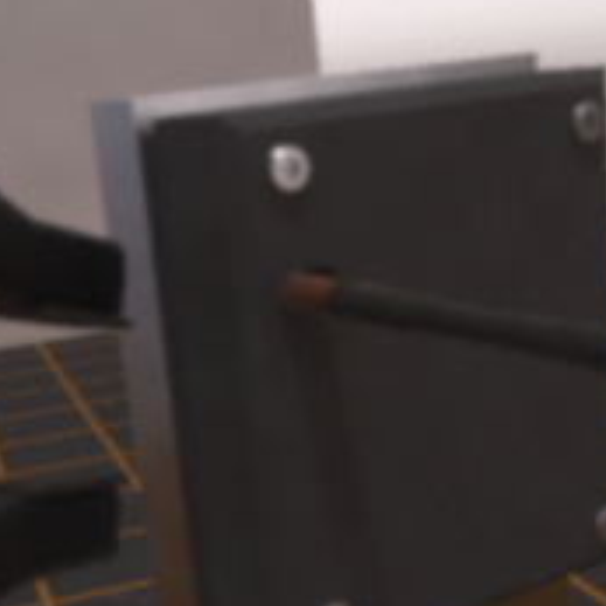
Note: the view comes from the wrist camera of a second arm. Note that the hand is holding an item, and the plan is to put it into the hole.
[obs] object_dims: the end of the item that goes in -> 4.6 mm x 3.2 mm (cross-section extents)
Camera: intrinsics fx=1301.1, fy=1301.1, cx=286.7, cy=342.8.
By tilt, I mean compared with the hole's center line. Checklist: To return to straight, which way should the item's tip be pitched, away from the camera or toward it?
The tip should be pitched 2° toward the camera.
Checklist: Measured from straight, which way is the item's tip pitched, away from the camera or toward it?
The tip is pitched 2° away from the camera.
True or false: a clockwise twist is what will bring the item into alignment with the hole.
False
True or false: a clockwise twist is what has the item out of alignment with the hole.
True
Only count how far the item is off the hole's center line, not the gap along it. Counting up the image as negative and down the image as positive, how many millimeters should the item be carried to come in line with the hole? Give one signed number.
-0.6 mm
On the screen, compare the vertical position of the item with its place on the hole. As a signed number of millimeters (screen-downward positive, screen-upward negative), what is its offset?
+0.6 mm
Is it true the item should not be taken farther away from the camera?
No
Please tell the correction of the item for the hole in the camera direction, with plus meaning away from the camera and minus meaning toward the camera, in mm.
+1.9 mm
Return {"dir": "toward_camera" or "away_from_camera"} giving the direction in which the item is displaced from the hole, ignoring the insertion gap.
{"dir": "toward_camera"}
